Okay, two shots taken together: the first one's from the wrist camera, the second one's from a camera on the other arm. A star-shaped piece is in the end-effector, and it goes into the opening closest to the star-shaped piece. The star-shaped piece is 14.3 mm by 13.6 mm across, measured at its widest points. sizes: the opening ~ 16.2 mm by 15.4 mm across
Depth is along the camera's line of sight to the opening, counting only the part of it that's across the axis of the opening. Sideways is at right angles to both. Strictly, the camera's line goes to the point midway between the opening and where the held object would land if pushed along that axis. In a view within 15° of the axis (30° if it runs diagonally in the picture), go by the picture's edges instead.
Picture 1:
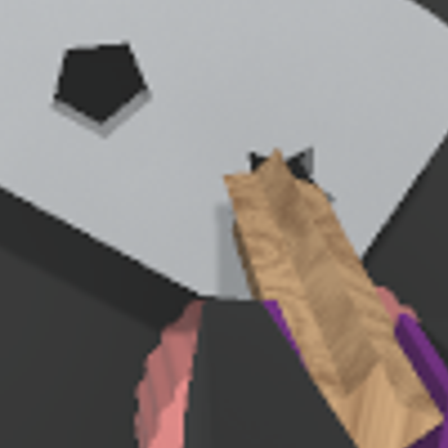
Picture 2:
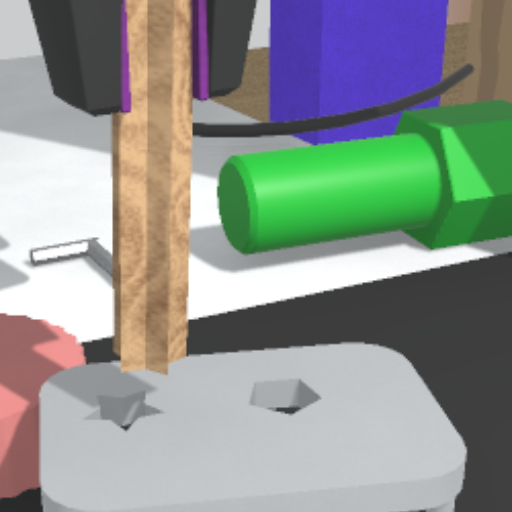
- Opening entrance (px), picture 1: [283, 190]
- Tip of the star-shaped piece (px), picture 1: [268, 196]
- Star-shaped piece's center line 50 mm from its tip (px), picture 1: [332, 349]
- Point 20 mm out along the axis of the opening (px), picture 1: [311, 241]
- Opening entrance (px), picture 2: [123, 409]
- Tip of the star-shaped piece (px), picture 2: [148, 359]
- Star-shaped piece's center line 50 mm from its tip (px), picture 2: [150, 100]
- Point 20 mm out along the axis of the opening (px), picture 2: [117, 318]
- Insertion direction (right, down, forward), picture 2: [0.01, 0.88, 0.47]
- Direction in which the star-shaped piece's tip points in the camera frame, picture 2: [-0.04, 0.89, 0.46]
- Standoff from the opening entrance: 11.0 mm
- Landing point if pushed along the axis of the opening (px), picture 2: [150, 408]
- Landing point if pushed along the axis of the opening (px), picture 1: [255, 170]
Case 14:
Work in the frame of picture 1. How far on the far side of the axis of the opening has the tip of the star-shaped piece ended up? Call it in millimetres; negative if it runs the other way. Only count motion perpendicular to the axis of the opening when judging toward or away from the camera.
-5.0
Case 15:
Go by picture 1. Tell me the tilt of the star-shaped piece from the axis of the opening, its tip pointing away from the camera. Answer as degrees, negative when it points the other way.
2
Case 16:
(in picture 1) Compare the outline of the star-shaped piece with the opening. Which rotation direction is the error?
Counterclockwise
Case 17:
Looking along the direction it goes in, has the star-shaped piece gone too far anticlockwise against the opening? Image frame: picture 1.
Yes
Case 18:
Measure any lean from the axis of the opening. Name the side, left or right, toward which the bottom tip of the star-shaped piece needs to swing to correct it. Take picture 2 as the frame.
right
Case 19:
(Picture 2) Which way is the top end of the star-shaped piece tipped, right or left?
It's tipped right.
